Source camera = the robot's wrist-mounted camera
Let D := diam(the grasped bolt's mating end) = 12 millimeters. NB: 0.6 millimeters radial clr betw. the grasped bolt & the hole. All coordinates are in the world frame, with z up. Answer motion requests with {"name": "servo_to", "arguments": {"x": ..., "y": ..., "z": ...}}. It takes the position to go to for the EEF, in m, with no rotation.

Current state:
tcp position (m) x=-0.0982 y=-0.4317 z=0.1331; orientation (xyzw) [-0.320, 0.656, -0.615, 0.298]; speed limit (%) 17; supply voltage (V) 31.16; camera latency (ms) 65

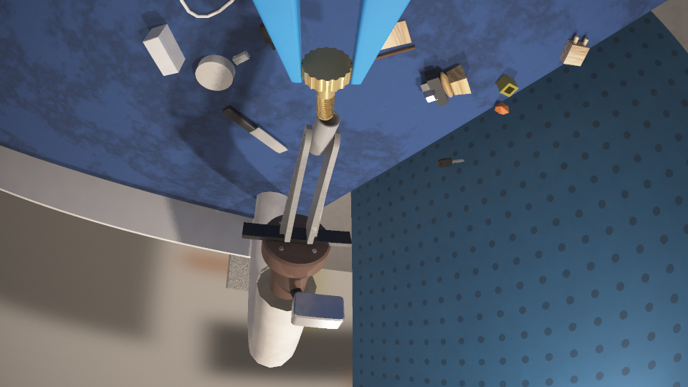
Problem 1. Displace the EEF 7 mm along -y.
{"name": "servo_to", "arguments": {"x": -0.0982, "y": -0.4387, "z": 0.1331}}
